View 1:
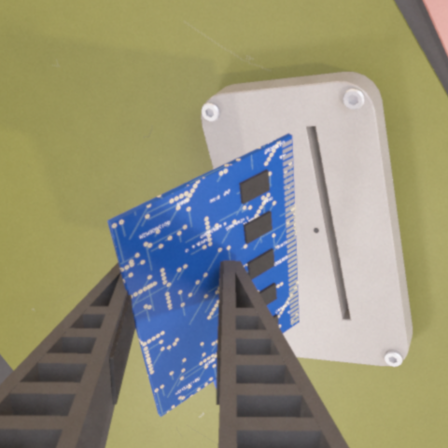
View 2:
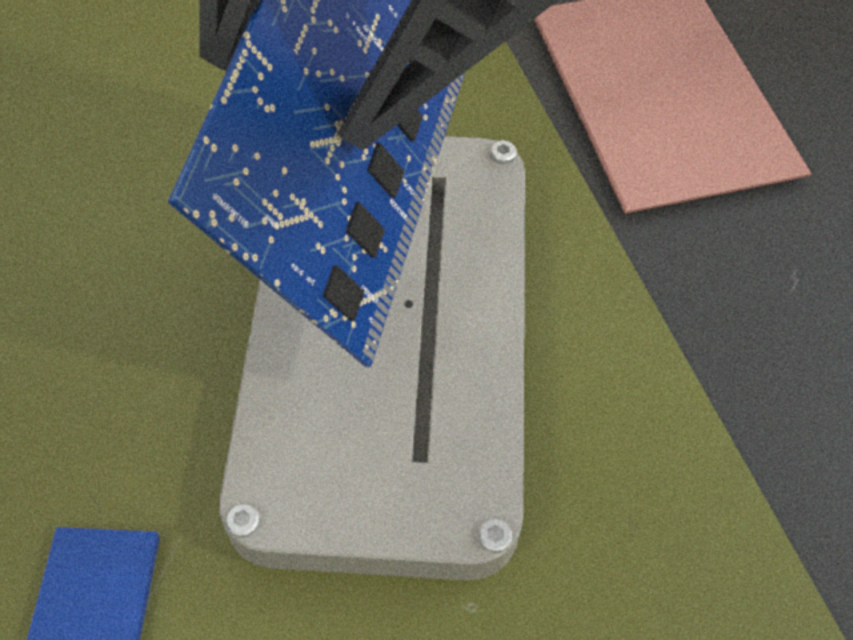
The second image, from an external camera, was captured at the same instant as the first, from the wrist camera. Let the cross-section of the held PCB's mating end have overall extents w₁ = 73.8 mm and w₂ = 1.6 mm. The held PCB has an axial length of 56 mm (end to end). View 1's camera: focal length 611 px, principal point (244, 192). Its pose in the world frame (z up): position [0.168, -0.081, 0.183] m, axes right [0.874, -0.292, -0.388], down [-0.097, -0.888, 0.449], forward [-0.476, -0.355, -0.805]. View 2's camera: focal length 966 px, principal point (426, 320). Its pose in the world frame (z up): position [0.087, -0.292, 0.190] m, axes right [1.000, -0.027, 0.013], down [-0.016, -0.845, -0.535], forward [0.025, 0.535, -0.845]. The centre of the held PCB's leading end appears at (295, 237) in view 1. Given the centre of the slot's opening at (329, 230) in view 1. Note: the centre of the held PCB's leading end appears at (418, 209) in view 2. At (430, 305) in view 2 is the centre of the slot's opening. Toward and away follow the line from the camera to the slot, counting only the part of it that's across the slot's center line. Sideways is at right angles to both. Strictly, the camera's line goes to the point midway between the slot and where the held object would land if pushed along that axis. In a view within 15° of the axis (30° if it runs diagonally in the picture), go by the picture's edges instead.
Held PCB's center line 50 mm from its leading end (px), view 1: (157, 319)
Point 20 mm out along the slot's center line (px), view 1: (312, 262)
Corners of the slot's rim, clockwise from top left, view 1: (305, 127), (315, 126), (350, 320), (342, 319)
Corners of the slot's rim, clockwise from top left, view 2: (432, 176), (445, 176), (427, 461), (411, 460)
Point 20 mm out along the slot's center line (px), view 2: (431, 252)
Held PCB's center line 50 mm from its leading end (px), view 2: (274, 44)
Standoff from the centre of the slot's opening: 21.6 mm
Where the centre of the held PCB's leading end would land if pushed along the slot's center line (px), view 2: (418, 269)
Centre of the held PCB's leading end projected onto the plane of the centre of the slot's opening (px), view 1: (315, 205)
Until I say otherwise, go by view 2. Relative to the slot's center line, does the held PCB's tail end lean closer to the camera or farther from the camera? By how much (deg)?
Farther, 1 deg
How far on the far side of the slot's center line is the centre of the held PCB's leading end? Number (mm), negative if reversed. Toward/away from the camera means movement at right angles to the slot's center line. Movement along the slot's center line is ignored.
9.8
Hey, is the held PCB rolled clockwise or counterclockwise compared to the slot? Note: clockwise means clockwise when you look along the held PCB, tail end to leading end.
Clockwise
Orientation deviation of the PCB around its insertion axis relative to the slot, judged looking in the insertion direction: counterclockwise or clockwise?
clockwise
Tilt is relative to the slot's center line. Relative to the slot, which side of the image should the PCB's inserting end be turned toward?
Left
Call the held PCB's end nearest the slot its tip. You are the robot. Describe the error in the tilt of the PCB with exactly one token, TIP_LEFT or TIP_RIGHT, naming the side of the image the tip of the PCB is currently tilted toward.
TIP_RIGHT
